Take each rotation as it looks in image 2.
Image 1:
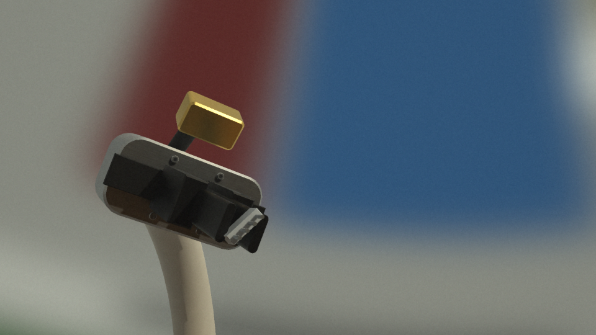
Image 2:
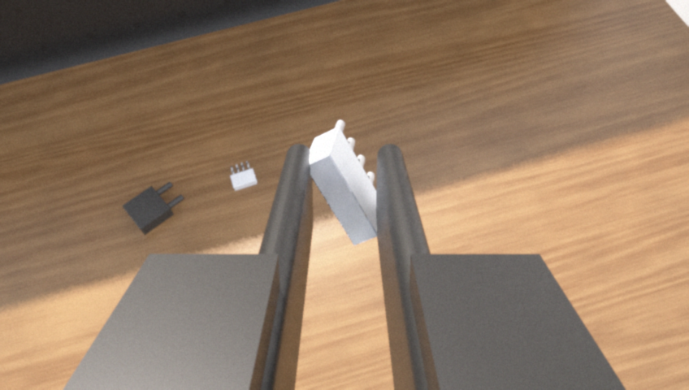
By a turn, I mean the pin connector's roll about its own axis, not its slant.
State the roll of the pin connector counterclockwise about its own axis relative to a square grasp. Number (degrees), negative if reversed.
29
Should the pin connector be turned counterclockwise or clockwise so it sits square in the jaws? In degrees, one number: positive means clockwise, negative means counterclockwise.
29
